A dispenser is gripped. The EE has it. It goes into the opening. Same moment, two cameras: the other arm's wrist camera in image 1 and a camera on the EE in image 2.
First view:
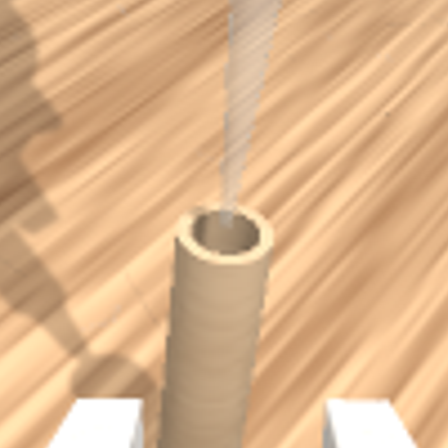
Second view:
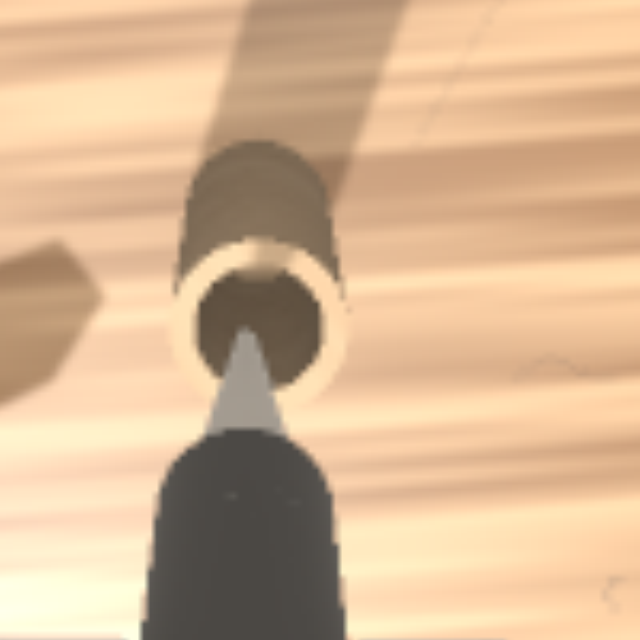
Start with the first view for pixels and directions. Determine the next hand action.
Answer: Shift the dispenser 1 mm away from the viewer. Then push it straight in.
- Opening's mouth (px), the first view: [225, 232]
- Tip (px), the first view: [225, 223]
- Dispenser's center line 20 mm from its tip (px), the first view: [240, 111]
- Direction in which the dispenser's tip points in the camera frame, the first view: [-0.11, 0.76, 0.65]
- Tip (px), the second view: [246, 339]
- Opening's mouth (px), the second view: [258, 328]
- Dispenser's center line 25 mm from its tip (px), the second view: [245, 414]
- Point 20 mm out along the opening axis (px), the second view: [259, 382]
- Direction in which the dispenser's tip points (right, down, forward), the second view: [0.00, -0.21, 0.98]
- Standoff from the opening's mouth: 2 mm
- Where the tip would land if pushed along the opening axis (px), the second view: [246, 333]
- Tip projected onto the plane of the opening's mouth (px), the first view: [223, 236]
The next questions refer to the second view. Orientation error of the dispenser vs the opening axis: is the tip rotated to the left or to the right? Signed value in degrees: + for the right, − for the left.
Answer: 0
